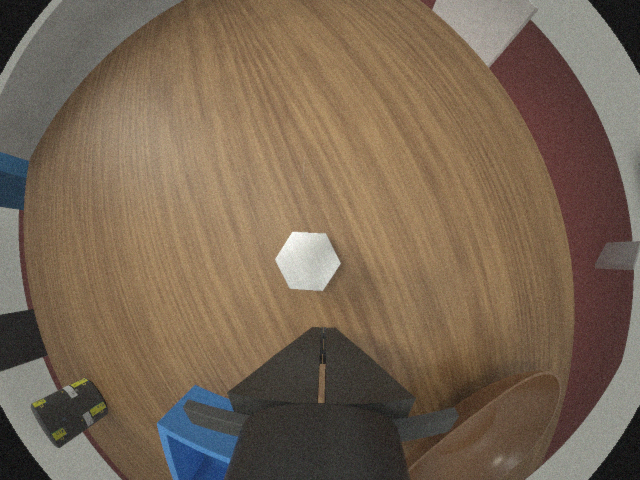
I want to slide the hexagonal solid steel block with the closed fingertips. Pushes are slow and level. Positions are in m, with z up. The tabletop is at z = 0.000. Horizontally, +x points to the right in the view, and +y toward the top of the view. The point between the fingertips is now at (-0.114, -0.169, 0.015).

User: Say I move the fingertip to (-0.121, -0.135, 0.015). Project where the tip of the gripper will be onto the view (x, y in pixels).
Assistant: (312, 280)

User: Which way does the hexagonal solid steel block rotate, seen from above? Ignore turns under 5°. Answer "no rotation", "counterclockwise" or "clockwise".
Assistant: no rotation

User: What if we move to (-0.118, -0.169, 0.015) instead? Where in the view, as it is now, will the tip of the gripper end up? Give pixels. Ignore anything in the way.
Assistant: (316, 330)

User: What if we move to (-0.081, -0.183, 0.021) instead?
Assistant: (374, 352)
